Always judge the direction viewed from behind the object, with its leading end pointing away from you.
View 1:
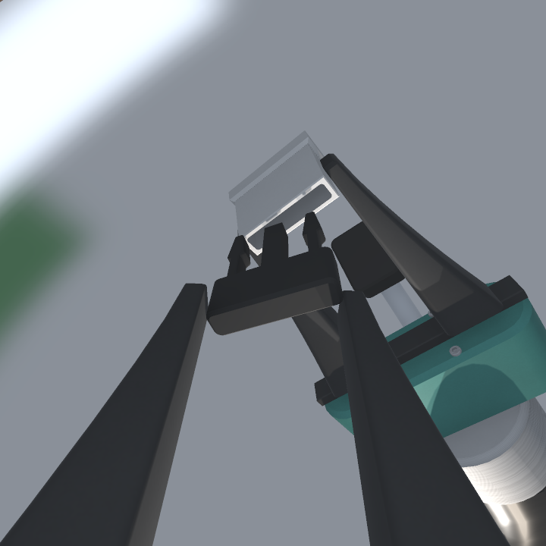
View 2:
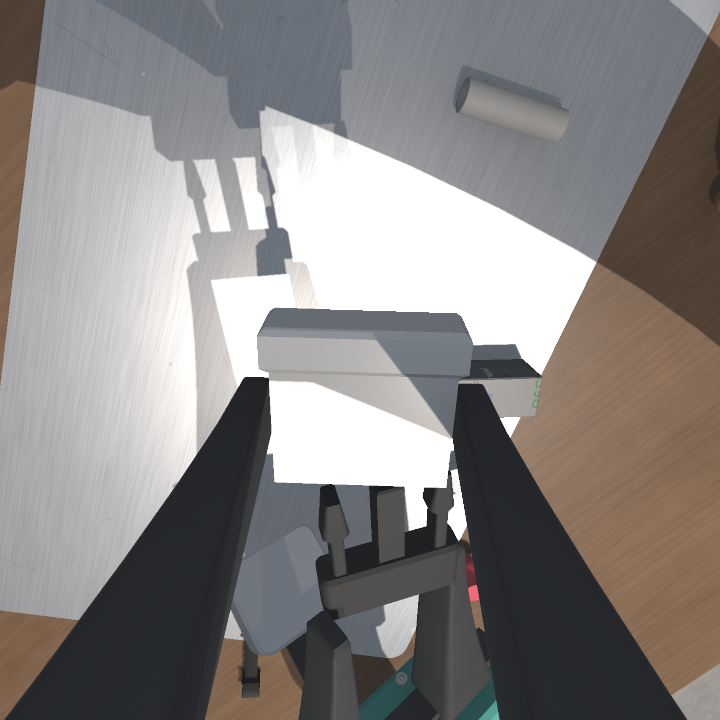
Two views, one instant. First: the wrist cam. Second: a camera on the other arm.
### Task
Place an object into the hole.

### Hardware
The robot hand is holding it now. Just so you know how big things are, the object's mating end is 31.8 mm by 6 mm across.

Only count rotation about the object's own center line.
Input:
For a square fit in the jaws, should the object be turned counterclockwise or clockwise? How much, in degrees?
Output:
clockwise, 23°
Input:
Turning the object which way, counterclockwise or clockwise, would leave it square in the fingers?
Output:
clockwise
